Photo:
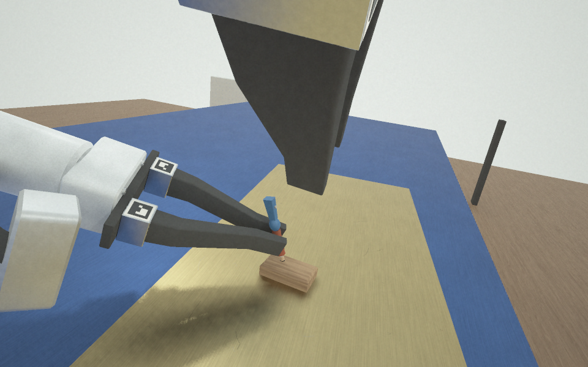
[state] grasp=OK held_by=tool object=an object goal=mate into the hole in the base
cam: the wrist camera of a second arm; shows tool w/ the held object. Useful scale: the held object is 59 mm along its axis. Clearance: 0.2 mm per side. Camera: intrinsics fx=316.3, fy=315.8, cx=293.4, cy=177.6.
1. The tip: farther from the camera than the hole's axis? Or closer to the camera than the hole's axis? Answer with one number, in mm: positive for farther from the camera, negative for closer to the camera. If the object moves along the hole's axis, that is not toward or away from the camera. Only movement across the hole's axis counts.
-1
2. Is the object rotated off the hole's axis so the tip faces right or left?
Right
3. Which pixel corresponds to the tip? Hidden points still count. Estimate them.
[282, 259]
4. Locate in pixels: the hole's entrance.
[282, 260]
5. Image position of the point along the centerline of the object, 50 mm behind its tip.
[271, 208]
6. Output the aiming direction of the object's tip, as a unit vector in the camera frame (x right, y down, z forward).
[0.16, 0.90, 0.39]
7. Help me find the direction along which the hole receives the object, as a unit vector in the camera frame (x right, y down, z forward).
[-0.12, 0.93, 0.34]
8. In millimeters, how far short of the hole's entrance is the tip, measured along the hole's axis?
1 mm
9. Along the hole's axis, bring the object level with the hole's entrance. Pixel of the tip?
[282, 261]
